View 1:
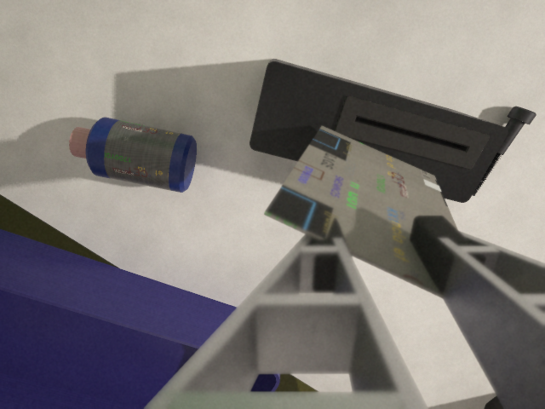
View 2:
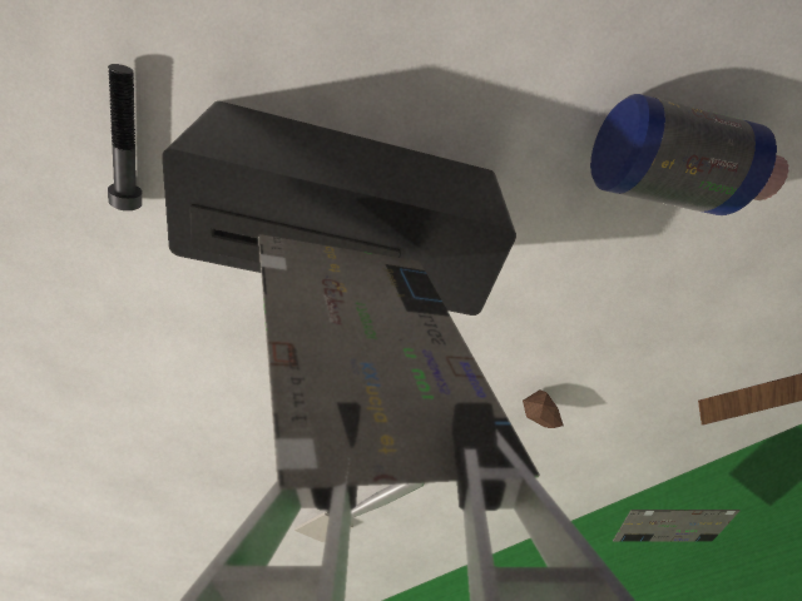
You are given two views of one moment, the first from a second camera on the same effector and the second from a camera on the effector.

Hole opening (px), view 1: (412,134)
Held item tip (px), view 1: (377,151)
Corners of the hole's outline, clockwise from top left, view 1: (357,116), (468,147), (465,151), (355,121)
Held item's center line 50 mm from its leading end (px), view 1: (377,197)
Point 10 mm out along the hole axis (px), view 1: (421,140)
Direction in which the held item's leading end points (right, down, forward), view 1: [0.27, -0.45, 0.85]
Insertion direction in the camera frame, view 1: [0.00, -0.45, 0.89]
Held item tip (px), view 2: (344,249)
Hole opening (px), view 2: (296,250)
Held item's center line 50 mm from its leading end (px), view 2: (380,353)
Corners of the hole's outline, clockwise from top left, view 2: (213,230), (375,264), (374,269), (213,235)
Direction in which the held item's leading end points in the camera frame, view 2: [-0.27, -0.60, 0.75]
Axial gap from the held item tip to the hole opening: 8.0 mm
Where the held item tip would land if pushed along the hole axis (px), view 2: (347,236)
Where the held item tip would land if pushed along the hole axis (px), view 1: (372,146)

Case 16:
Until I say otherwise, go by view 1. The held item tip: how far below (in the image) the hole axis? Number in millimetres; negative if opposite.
5.4

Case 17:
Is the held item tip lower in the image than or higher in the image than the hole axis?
Lower

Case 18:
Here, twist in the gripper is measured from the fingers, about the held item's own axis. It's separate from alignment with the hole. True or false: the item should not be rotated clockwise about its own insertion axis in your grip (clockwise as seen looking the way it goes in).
True

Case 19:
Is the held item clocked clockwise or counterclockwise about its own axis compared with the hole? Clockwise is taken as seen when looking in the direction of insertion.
Clockwise

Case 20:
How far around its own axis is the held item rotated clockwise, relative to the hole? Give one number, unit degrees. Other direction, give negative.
6

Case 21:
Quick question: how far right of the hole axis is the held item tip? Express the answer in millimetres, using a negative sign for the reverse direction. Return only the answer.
-17.8

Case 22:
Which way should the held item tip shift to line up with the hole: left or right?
Right

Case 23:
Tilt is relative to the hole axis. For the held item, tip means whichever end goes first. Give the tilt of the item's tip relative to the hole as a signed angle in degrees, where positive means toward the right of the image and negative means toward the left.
+16°

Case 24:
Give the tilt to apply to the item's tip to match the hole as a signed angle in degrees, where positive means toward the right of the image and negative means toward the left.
-16°

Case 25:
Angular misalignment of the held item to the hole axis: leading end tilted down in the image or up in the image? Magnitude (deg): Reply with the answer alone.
Up, 1 degree
